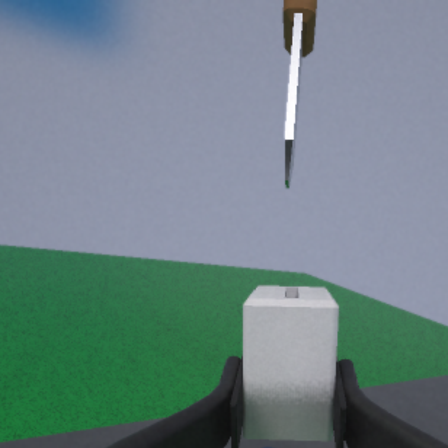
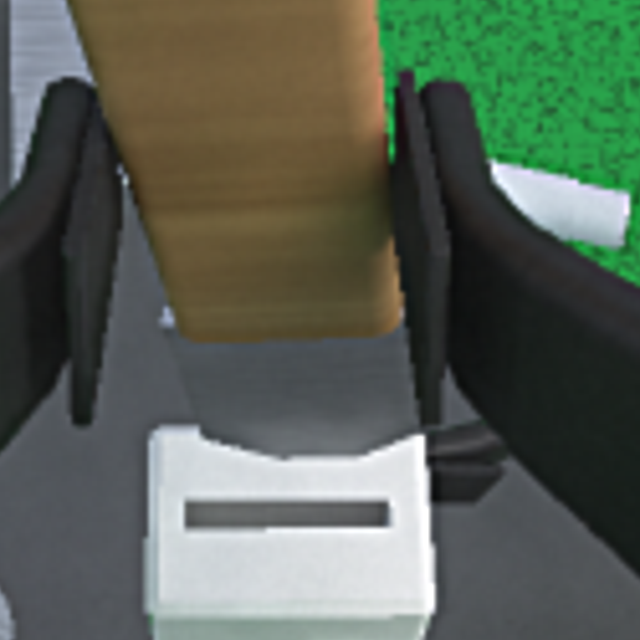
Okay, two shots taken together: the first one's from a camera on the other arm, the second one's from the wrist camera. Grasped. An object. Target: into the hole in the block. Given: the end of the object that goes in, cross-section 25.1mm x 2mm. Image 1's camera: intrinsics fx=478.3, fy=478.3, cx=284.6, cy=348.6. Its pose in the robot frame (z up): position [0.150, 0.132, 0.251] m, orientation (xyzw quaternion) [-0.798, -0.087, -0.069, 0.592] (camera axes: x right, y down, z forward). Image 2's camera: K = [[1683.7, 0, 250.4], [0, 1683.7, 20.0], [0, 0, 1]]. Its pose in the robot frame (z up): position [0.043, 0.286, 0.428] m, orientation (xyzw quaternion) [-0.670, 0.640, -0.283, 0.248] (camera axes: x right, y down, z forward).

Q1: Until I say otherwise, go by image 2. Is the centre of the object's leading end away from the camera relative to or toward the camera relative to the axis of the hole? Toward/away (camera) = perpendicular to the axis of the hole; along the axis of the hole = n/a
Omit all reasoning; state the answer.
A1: Toward

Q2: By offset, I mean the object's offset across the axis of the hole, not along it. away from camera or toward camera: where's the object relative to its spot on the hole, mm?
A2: toward camera, 1.7 mm

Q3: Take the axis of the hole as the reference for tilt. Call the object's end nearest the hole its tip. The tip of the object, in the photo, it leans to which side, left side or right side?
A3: right

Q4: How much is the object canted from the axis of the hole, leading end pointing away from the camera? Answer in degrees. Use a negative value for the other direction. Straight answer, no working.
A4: -3
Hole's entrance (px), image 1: [291, 292]
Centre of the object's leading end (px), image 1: [287, 184]
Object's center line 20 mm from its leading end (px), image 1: [293, 107]
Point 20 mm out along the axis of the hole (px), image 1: [293, 221]
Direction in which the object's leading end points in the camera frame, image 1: [-0.08, 0.99, 0.12]
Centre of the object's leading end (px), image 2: [320, 454]
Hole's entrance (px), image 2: [287, 513]
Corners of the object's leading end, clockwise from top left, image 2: [279, 451], [361, 448], [361, 456], [279, 459]
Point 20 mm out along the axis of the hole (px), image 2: [289, 464]
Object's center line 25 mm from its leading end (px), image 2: [301, 362]
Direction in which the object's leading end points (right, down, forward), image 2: [0.11, 0.59, 0.80]
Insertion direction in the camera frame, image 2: [0.00, 0.54, 0.84]
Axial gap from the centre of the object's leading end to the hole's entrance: 29.7 mm
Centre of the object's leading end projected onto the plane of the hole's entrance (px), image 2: [313, 529]
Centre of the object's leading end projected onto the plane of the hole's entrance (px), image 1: [284, 293]
